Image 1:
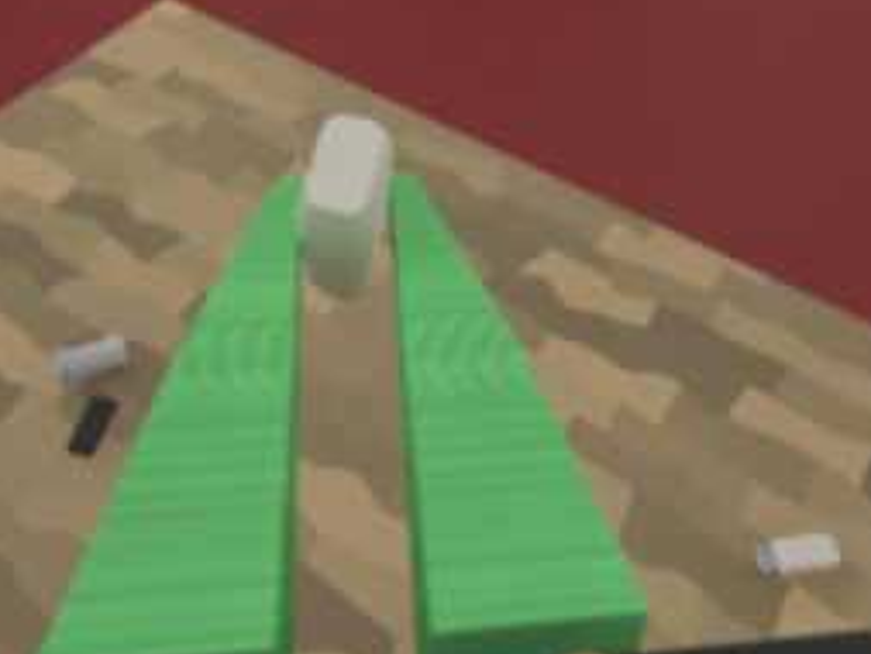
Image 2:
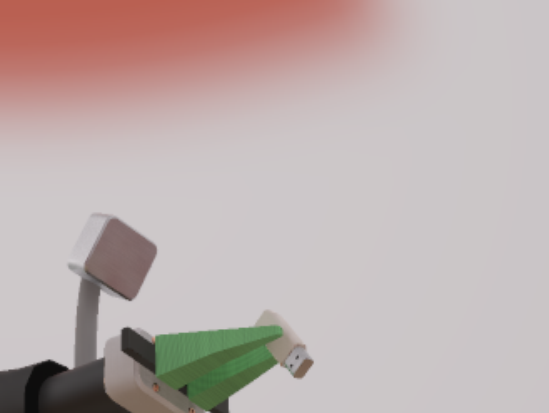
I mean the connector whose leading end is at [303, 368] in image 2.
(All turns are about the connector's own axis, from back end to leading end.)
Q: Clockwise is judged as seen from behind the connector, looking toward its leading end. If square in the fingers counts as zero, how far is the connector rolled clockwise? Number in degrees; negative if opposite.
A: 16

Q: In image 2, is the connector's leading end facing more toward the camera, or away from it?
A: Toward

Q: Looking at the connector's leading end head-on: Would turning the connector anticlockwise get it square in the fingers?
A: No

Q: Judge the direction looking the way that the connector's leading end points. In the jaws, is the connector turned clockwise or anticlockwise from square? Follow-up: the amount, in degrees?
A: Clockwise, 16°
